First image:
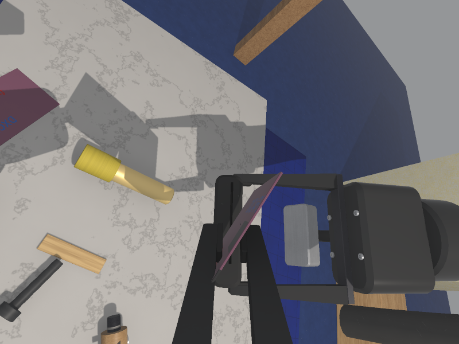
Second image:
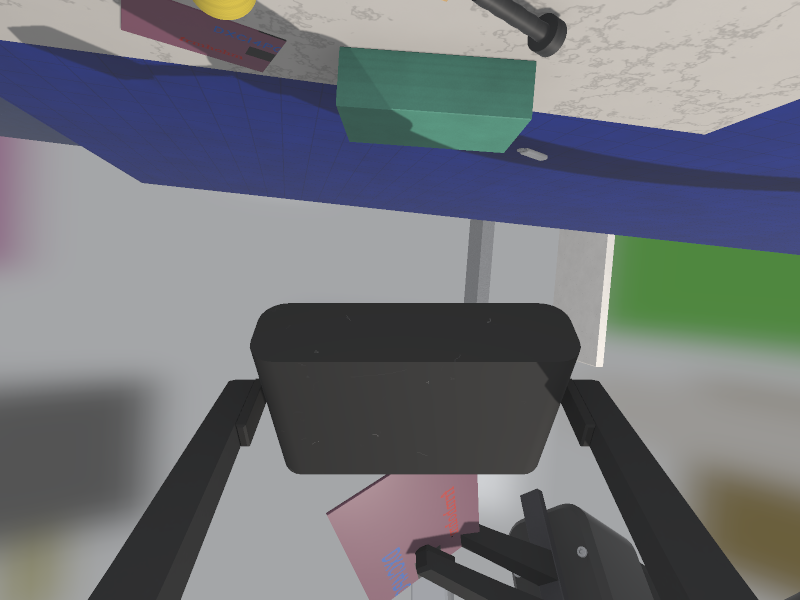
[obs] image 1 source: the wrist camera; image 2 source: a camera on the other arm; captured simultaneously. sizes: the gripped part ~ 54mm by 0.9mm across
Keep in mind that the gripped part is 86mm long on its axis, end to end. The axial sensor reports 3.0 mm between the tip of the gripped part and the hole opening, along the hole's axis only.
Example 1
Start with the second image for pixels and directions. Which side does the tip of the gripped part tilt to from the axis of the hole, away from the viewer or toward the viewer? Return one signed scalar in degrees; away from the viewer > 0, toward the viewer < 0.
0

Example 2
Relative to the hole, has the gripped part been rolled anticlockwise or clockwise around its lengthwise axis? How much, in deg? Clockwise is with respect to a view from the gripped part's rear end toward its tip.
clockwise, 32°

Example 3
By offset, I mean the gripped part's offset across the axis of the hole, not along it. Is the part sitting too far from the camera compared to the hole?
No

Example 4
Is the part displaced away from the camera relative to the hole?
No

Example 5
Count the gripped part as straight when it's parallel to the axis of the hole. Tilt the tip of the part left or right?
Right

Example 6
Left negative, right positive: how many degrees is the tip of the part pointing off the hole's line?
-7°

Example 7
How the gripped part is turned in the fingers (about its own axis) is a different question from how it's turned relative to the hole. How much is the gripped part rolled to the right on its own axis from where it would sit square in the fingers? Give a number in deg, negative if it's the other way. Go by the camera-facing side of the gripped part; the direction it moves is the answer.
32
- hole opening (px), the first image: (231, 221)
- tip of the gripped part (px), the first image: (232, 224)
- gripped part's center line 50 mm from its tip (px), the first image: (236, 229)
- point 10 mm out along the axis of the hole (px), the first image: (231, 219)
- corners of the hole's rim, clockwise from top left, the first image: (230, 183), (233, 183), (231, 262), (228, 262)
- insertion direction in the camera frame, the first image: [-0.02, 0.28, 0.96]
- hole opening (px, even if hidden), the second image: (397, 454)
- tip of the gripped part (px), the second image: (405, 463)
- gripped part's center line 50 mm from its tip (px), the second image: (421, 533)
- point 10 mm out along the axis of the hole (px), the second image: (397, 471)
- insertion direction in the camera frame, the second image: [0.00, -0.76, -0.65]
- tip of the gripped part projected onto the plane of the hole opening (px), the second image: (405, 458)
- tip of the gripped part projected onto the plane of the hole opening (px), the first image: (232, 225)

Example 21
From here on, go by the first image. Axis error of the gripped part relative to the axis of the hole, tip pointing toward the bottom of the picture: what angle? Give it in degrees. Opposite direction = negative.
-7

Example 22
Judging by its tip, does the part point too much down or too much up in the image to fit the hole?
up
